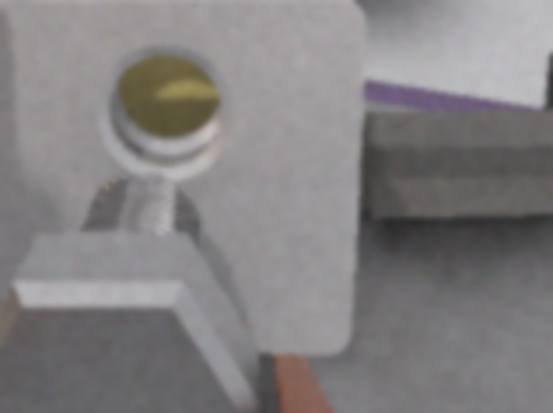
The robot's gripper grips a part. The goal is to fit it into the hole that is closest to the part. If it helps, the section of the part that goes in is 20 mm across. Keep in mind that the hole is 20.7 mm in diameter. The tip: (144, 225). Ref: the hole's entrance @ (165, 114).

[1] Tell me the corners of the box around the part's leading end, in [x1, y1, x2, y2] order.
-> [91, 174, 196, 274]

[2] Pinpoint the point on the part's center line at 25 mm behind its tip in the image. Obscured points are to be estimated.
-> (134, 273)

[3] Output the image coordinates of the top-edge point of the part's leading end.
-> (142, 173)

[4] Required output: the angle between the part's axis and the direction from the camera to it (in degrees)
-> 17

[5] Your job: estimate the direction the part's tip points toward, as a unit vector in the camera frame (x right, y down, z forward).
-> [-0.02, -0.39, 0.92]

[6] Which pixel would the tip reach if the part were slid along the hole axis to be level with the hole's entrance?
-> (149, 195)

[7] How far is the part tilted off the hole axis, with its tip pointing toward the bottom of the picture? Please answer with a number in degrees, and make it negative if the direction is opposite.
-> 0

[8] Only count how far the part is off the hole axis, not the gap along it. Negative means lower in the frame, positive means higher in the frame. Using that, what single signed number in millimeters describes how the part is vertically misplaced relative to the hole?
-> -15.1 mm

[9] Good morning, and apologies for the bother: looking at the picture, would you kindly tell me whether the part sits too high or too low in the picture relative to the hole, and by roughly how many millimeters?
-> Too low, by 15.1 mm
